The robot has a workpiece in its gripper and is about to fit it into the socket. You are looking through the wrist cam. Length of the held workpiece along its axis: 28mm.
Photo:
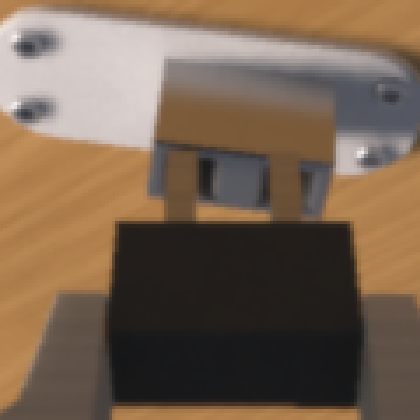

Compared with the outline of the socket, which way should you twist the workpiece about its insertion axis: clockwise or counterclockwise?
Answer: Twist it clockwise.

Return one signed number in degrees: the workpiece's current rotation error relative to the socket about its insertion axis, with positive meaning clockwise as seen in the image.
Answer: -7

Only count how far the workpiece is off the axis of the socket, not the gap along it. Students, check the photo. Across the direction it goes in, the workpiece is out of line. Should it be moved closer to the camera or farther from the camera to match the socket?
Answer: Farther

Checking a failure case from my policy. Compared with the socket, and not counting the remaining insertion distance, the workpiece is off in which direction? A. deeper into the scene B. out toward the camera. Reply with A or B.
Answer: B

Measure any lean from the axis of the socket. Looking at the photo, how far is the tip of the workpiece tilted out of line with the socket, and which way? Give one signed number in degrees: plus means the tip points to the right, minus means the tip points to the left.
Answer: -3°

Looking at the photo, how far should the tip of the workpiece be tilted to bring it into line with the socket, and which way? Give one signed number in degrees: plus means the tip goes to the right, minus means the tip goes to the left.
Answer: 3°

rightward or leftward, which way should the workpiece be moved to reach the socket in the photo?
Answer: rightward

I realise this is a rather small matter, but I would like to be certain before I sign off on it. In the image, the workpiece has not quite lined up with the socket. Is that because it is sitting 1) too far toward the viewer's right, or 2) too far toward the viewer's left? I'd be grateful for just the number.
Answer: 2

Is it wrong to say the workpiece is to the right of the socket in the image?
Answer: Yes
